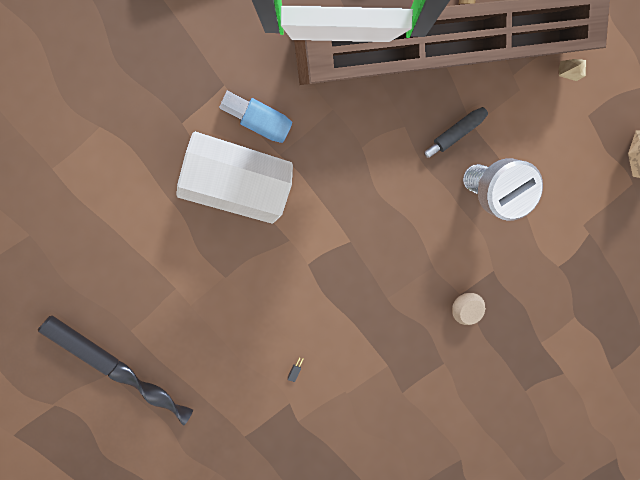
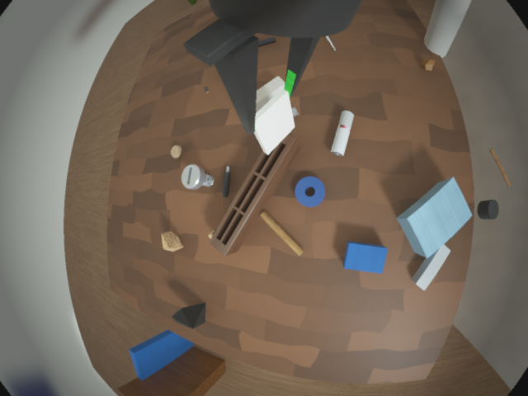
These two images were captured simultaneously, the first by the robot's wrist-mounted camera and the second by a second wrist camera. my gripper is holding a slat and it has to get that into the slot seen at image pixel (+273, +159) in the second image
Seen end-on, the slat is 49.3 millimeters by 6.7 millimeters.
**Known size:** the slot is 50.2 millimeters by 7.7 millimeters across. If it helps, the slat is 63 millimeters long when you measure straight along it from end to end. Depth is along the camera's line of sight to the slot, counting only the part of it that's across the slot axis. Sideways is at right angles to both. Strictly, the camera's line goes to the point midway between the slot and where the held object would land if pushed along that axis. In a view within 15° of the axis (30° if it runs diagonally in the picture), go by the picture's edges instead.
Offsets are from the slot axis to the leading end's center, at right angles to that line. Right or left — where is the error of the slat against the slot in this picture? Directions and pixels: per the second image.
Right

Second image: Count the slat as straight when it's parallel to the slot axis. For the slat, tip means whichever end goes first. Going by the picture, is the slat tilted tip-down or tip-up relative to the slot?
tip-down

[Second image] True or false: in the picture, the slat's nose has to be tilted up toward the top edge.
True

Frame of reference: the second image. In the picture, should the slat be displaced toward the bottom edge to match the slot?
Yes

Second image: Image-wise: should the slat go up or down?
Down

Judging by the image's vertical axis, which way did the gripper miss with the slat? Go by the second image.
Up

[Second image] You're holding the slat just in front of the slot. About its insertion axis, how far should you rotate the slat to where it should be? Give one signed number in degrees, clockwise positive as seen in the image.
-8°

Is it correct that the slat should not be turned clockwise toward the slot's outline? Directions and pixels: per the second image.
Yes

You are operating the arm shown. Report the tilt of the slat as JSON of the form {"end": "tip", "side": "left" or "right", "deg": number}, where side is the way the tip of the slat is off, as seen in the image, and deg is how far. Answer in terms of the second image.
{"end": "tip", "side": "left", "deg": 6}

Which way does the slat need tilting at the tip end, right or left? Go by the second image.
Right
